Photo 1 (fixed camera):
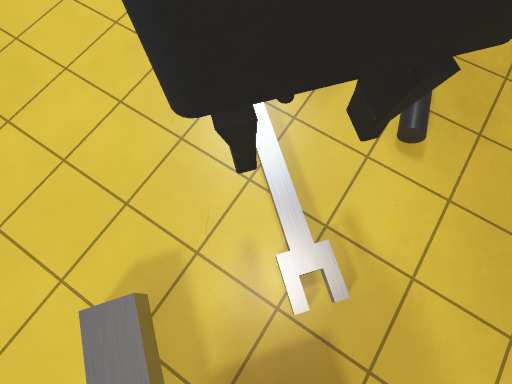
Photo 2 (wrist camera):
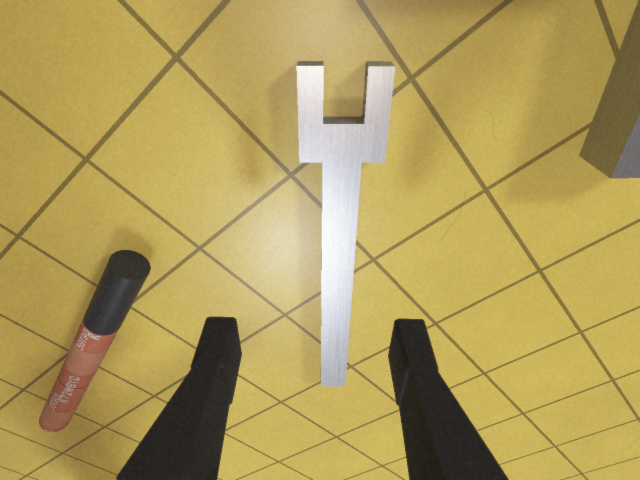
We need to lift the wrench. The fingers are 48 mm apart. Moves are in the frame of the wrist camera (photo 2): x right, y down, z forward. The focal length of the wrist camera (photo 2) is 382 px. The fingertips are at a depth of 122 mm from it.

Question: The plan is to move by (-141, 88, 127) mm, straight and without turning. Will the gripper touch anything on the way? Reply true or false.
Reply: true

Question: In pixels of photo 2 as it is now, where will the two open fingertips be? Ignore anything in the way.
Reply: (63, 422) and (137, 423)

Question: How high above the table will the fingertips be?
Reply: -3 mm

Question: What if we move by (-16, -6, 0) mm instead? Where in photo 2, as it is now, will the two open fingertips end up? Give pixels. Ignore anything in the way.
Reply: (188, 317) and (339, 319)

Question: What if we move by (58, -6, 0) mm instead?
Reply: (423, 318) and (573, 320)

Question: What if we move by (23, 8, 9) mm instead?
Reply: (313, 353) and (454, 355)
